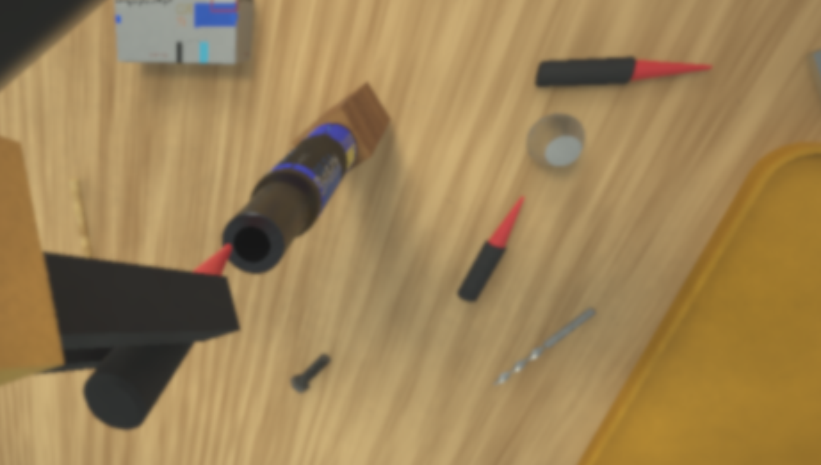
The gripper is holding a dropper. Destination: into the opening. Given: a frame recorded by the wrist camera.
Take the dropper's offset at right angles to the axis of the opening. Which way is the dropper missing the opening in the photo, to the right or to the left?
It's missing it to the left.

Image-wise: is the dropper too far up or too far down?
Too far up

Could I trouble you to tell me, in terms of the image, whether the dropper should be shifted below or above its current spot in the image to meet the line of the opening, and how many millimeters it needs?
Below, 1.8 mm

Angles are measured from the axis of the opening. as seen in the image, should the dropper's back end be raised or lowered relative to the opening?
it should be raised.

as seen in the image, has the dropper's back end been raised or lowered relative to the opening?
it's been lowered.

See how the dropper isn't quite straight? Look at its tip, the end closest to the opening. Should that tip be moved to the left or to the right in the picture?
Right

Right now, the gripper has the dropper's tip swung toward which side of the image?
Left

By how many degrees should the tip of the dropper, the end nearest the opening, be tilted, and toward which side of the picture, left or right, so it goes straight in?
1.7° to the right
